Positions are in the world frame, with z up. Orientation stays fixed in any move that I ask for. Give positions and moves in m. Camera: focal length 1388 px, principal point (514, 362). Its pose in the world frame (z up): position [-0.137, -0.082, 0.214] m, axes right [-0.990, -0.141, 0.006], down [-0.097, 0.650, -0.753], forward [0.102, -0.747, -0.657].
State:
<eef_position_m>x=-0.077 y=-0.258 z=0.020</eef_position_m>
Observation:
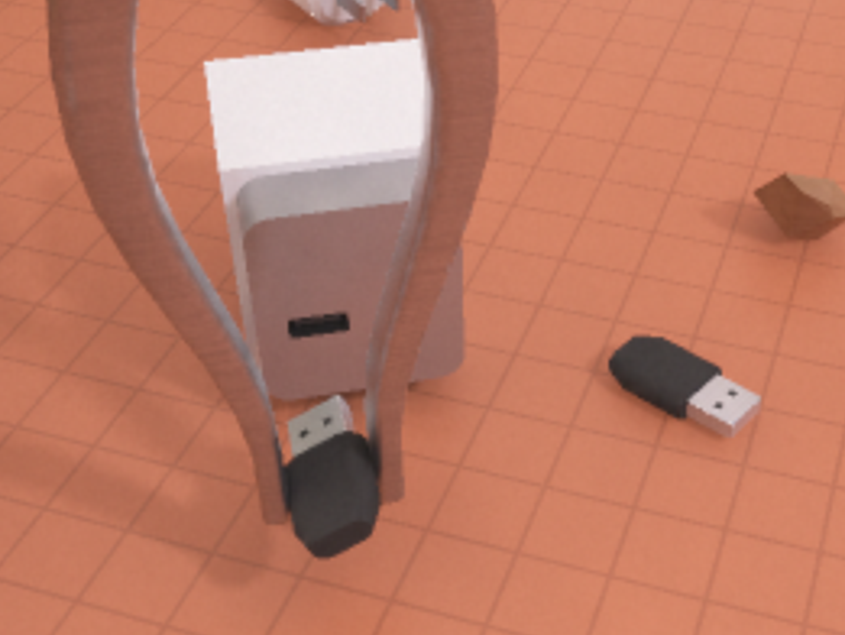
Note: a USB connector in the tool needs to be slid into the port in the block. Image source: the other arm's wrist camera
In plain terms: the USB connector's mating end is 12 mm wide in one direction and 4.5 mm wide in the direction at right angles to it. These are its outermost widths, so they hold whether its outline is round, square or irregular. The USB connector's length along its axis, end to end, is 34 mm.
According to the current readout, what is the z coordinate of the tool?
0.020 m
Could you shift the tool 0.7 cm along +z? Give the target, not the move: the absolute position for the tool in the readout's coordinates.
x=-0.077 y=-0.258 z=0.027
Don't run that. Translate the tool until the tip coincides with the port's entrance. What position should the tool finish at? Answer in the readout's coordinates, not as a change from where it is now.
x=-0.071 y=-0.283 z=0.022
